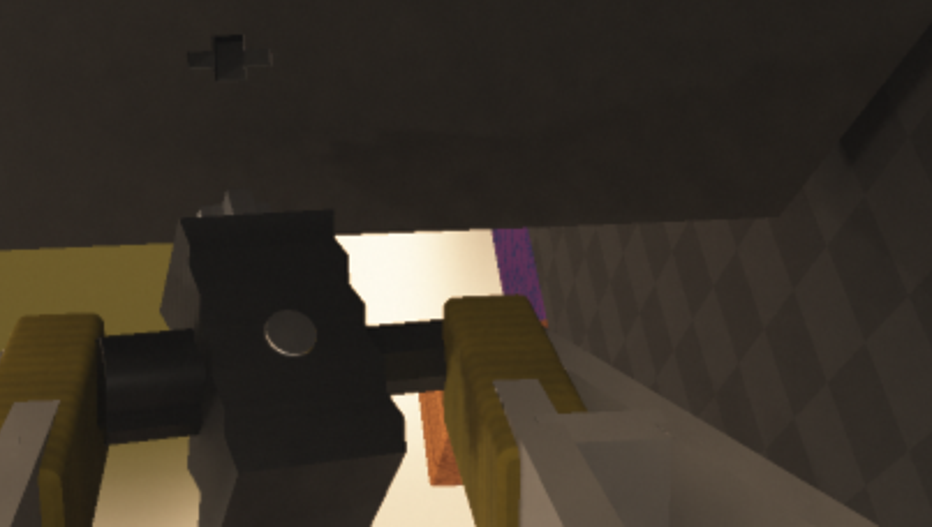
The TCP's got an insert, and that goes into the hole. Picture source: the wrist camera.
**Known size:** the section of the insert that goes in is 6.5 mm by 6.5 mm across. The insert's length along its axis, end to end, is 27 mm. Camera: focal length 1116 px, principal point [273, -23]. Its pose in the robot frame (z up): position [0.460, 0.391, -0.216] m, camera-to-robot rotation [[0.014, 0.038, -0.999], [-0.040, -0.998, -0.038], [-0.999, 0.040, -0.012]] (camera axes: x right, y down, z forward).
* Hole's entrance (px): [229, 59]
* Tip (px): [232, 211]
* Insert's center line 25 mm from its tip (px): [300, 476]
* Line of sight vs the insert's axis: 51.9 degrees
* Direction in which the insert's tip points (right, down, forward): [-0.23, -0.62, 0.75]
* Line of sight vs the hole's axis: 56.6 degrees
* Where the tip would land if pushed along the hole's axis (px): [230, 140]
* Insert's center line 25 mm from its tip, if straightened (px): [237, 512]

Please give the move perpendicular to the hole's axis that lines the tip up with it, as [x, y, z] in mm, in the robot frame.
[10.6, 8.8, -0.5]

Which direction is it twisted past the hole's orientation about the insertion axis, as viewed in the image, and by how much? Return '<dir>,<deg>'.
clockwise,13.7

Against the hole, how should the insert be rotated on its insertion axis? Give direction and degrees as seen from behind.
Anticlockwise 13.7°

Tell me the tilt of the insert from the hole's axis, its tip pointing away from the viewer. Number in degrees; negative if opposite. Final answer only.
13.1

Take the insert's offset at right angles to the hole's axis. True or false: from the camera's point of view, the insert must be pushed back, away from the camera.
False

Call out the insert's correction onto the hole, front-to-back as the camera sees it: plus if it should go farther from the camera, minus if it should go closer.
-13.8 mm

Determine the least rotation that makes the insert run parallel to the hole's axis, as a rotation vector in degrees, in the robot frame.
[-9, -7, -13]

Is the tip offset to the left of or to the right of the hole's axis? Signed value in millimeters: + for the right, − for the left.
0.0

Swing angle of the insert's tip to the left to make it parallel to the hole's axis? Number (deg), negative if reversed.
-10.7

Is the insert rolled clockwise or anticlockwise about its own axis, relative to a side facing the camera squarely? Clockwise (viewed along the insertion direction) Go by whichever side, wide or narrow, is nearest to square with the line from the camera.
Clockwise

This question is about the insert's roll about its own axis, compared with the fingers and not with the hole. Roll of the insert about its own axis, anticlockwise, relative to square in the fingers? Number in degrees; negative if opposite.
-12.4
